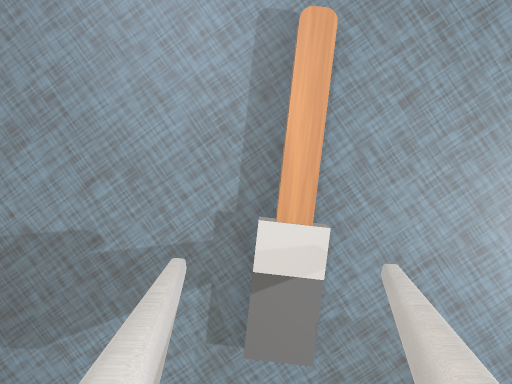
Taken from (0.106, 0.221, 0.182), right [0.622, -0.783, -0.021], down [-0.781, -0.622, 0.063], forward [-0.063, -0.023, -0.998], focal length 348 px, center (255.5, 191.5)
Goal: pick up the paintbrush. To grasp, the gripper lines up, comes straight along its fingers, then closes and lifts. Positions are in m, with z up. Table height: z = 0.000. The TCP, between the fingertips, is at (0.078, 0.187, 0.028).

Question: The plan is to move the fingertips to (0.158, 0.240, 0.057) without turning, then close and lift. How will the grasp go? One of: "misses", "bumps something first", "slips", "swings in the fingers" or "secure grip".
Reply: misses

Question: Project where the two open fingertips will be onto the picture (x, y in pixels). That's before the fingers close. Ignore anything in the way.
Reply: (187, 17) and (440, 20)

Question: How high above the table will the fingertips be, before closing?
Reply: 0.057 m
